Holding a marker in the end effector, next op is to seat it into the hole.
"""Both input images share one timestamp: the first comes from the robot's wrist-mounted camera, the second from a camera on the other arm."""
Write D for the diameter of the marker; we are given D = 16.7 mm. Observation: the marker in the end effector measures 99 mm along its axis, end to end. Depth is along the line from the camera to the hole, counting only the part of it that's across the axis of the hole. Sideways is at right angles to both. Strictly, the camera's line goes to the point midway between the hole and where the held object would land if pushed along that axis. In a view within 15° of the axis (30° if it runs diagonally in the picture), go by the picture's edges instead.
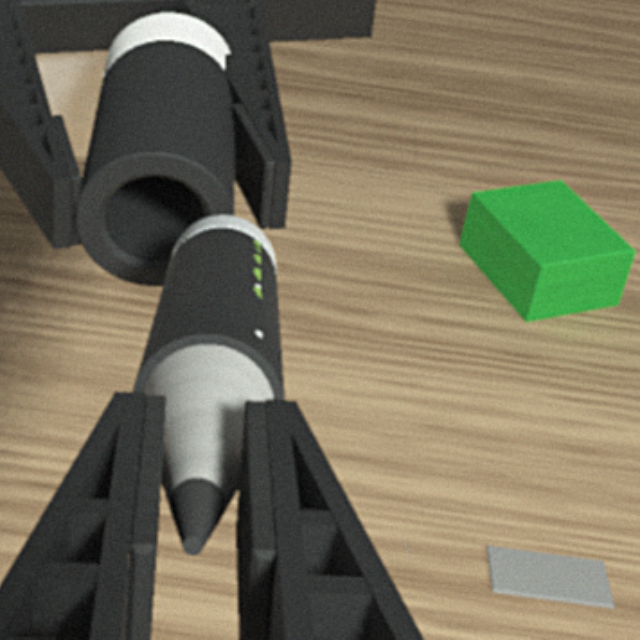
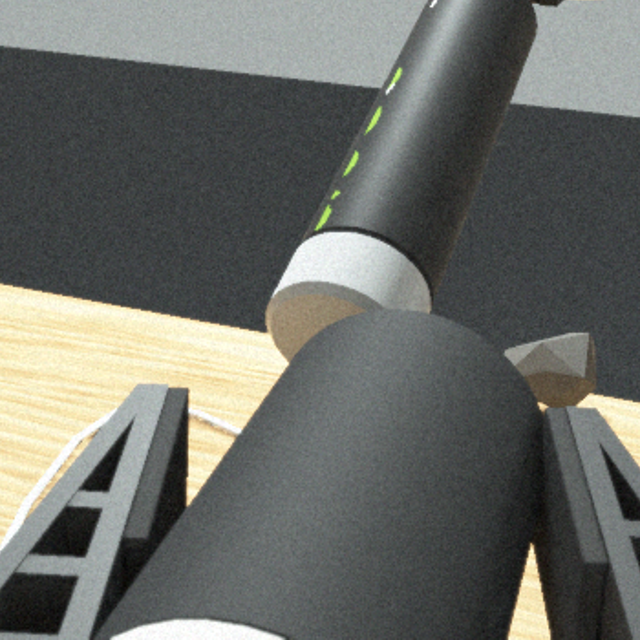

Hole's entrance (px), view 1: [154, 222]
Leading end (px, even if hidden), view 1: [223, 265]
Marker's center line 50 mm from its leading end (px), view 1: [212, 362]
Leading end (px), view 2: [334, 344]
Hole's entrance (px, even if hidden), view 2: [409, 437]
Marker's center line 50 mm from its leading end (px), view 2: [452, 82]
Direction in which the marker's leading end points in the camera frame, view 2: [-0.31, 0.57, -0.76]
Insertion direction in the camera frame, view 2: [-0.26, 0.25, -0.93]
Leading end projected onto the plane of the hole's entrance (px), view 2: [295, 404]
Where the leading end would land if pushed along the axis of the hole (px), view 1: [223, 220]
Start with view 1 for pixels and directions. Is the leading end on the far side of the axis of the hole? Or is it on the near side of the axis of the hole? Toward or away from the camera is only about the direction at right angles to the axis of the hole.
Near side
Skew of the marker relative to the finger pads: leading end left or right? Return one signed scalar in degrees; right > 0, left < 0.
+2.5
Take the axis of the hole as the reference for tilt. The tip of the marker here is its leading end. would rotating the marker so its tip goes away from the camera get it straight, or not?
no
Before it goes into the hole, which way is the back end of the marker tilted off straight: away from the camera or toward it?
The back end is tilted 20.9° toward the camera.
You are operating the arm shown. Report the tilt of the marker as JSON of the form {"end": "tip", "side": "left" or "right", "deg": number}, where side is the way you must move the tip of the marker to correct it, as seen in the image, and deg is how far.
{"end": "tip", "side": "left", "deg": 2.4}
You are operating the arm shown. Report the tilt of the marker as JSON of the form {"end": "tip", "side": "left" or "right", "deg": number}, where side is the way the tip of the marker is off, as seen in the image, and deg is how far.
{"end": "tip", "side": "right", "deg": 2.4}
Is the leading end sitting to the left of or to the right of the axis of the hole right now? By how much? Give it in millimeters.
Right, 11.6 mm
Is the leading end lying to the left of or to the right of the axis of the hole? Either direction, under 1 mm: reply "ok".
Right
